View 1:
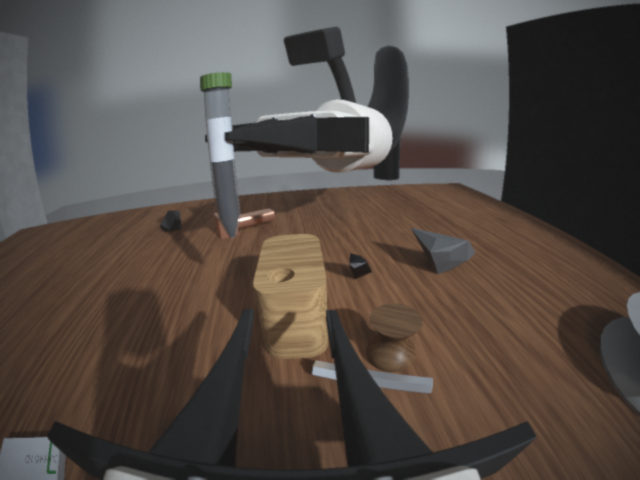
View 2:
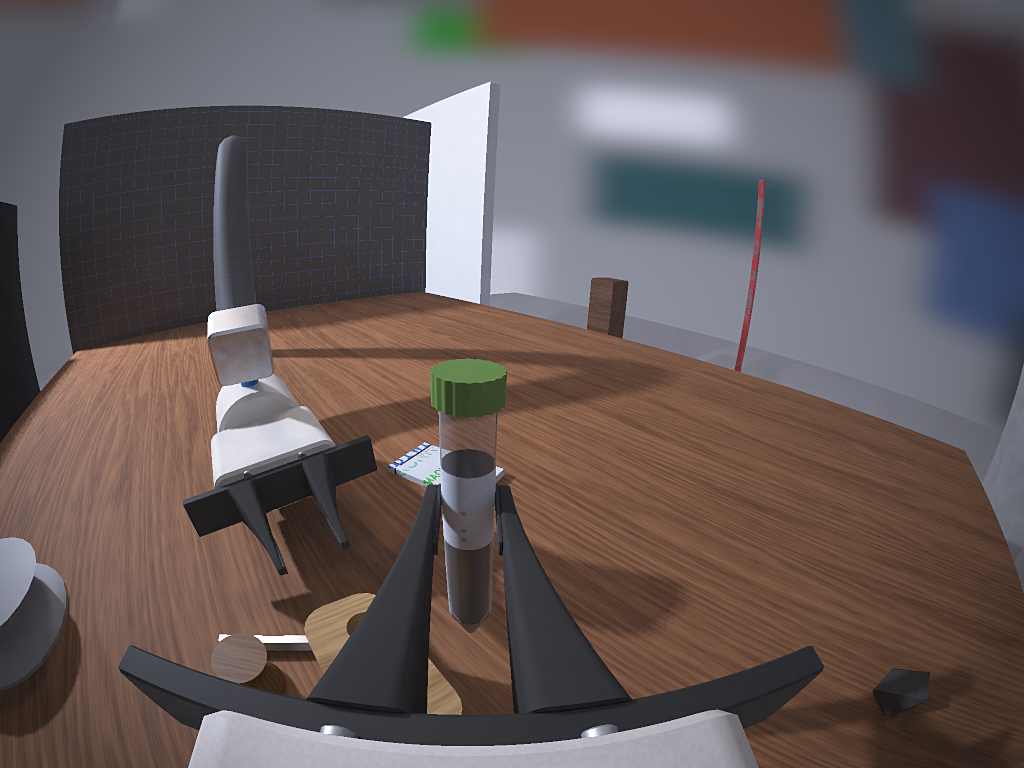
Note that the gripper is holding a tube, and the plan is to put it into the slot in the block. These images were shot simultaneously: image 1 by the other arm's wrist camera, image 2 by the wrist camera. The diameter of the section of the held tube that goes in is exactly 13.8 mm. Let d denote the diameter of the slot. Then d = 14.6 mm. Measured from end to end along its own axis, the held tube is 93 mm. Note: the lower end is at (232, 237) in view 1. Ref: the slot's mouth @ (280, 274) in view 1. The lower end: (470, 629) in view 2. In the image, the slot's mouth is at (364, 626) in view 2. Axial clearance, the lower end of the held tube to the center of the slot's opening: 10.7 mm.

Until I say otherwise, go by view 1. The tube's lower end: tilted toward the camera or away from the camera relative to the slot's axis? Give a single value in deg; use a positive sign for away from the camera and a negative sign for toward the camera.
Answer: 0

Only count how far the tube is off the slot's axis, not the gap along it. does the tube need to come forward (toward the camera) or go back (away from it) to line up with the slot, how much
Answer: forward, 33.7 mm

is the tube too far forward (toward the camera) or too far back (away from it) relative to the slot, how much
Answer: too far back, 33.7 mm
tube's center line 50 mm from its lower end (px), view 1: (221, 153)
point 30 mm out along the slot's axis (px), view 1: (274, 219)
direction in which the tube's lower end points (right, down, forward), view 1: [0.04, 0.92, 0.40]
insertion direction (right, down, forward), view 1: [0.04, 0.92, 0.40]
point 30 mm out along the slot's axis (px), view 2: (349, 574)
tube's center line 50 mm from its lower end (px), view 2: (468, 522)
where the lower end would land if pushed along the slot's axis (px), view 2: (471, 645)
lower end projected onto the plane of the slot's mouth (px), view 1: (235, 253)
